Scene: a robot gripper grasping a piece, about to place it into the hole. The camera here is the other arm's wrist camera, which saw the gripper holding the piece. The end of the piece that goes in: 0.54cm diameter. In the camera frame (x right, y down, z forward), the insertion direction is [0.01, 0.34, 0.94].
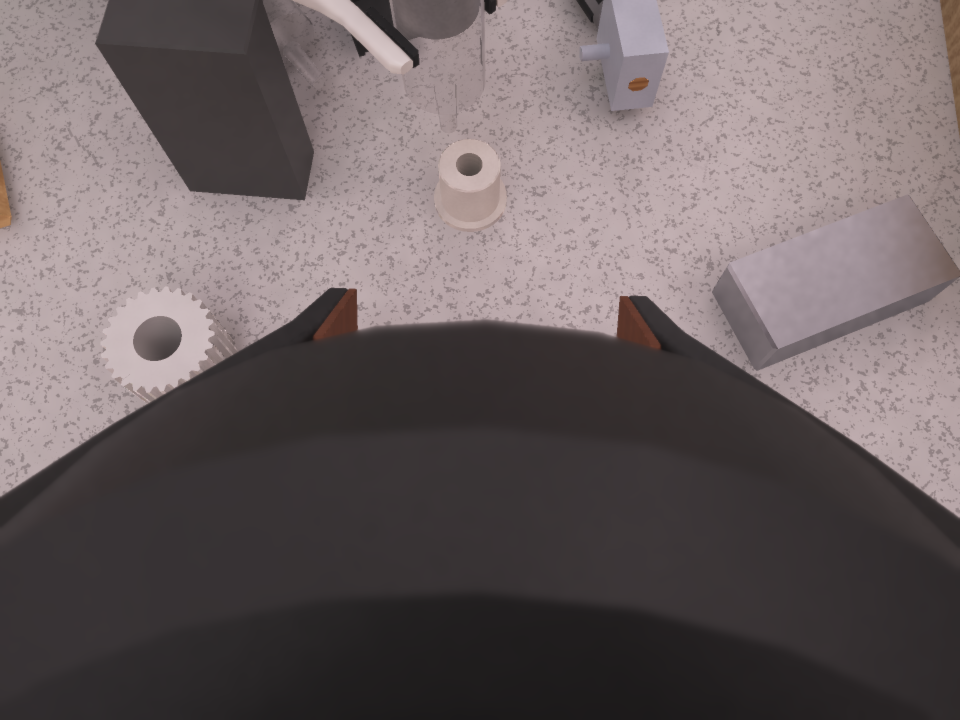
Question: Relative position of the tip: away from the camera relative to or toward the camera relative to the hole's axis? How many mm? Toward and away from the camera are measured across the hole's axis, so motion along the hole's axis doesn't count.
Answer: away, 5.5 mm
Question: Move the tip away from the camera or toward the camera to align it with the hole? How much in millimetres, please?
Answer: toward, 5.5 mm
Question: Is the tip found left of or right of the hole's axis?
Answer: left
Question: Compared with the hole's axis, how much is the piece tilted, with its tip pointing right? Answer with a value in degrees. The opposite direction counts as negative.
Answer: +1
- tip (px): [448, 126]
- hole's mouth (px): [469, 164]
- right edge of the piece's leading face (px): [457, 125]
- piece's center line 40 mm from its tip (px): [438, 9]
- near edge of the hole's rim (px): [469, 176]
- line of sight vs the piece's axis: 36°
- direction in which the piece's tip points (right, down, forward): [0.02, 0.33, 0.94]
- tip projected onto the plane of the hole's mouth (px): [450, 147]
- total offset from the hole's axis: 7.3 mm
